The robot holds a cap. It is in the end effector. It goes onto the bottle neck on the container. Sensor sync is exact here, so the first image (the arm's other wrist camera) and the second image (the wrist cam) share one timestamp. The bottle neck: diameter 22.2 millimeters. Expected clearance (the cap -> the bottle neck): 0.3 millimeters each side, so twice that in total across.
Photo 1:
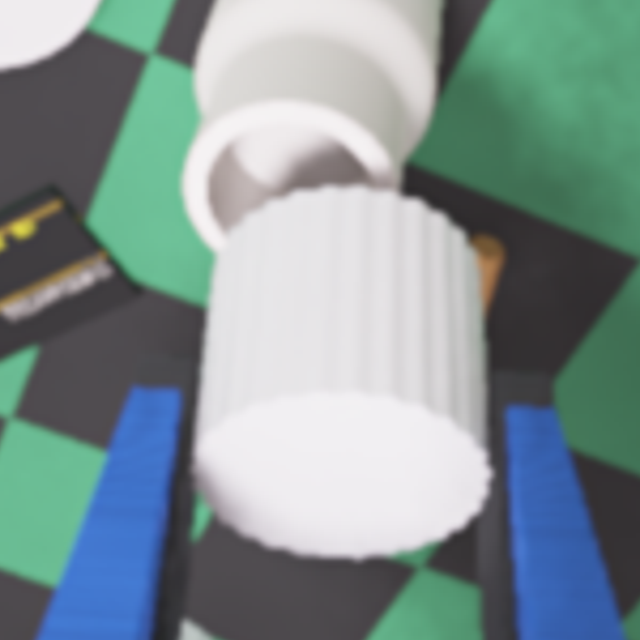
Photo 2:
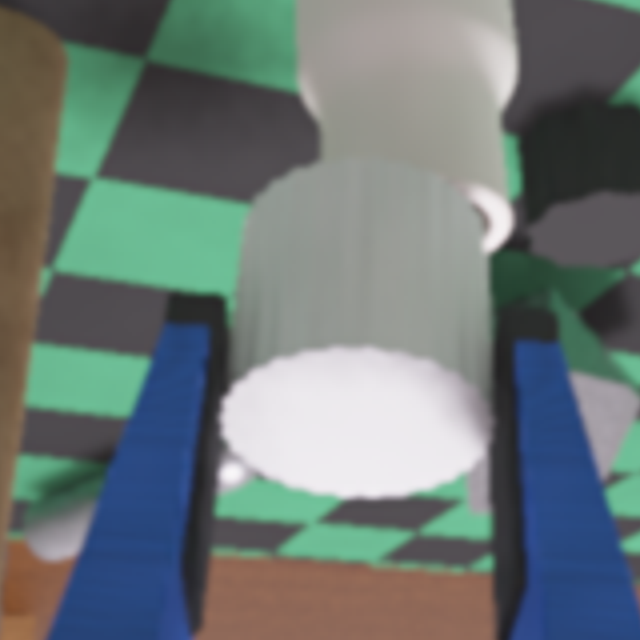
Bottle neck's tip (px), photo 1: (290, 198)
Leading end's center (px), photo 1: (347, 280)
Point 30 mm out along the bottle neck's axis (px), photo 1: (248, 392)
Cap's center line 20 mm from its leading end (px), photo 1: (341, 442)
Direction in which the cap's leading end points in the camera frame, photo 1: [0.03, -0.74, 0.67]
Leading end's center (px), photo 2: (364, 241)
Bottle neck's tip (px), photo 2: (416, 230)
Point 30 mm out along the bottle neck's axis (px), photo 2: (432, 476)
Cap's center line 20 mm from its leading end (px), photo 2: (358, 392)
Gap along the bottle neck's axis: 4.8 mm
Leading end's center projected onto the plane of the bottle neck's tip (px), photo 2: (362, 204)
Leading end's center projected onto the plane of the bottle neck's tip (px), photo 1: (351, 252)
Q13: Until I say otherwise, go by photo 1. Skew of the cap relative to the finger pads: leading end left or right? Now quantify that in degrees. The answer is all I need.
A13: 0.0 degrees
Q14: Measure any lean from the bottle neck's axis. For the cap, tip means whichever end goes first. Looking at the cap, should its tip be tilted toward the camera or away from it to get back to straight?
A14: away
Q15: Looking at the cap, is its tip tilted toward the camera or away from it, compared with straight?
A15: toward
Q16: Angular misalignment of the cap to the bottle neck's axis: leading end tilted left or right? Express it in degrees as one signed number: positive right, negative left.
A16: -5.2
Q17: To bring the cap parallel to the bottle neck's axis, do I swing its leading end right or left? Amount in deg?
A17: Right, 5.2 degrees
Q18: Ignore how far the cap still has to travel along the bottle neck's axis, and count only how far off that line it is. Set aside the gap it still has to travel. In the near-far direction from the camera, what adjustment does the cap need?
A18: Move it nearer the camera.
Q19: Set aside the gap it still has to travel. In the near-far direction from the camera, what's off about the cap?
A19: It's too far from the camera.
